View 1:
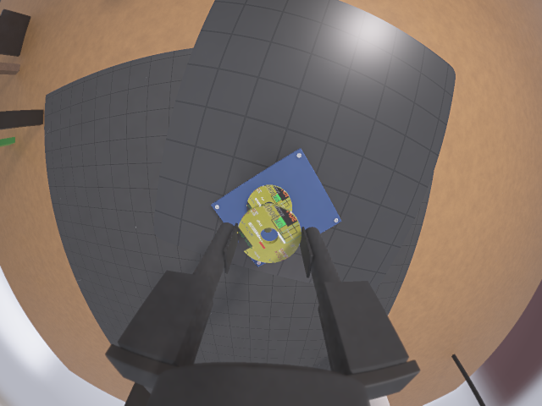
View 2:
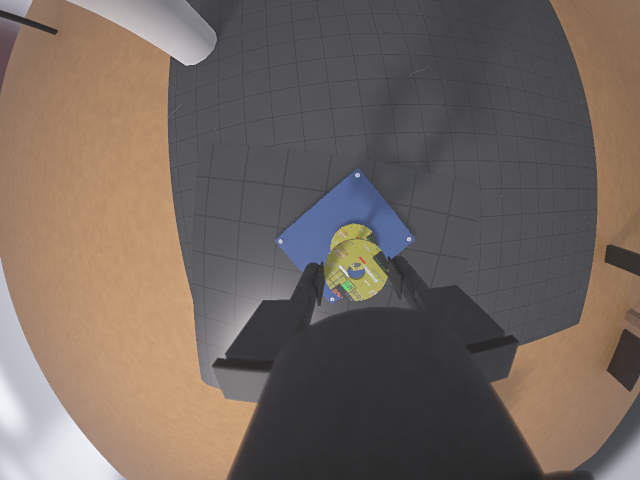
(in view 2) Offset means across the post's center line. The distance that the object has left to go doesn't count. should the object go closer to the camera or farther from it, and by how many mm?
closer to the camera, 1.3 mm

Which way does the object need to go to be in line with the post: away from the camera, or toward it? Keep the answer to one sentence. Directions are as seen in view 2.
It needs to go toward the camera.

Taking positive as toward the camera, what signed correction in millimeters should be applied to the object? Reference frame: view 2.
+1.3 mm

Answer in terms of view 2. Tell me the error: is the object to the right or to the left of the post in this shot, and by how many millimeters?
To the left, 1.6 millimeters

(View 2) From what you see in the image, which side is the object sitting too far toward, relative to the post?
The left
